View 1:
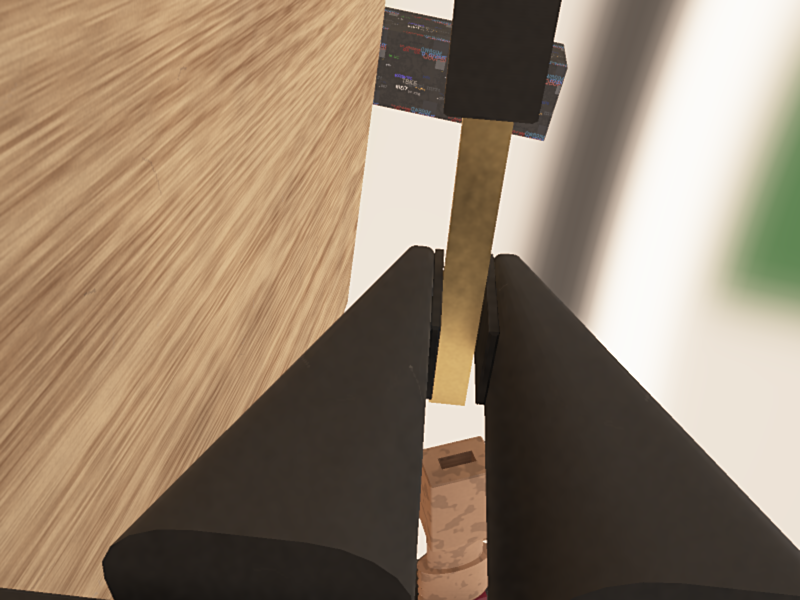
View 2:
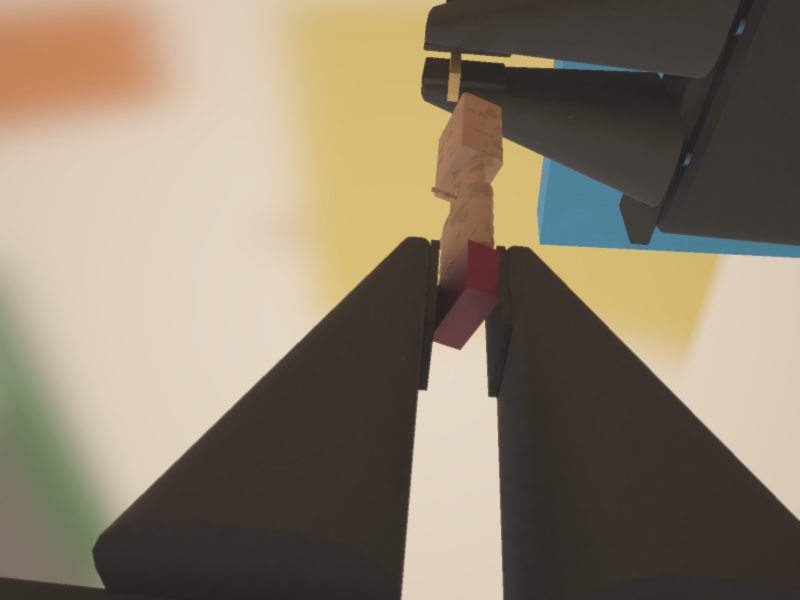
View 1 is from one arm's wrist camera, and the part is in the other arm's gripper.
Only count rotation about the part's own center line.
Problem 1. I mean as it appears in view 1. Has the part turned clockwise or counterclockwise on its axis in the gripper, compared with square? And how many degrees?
counterclockwise, 19°
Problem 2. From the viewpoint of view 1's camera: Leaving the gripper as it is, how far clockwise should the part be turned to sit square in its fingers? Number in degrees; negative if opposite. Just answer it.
19
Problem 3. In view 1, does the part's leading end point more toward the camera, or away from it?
toward
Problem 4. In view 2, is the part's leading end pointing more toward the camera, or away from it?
away
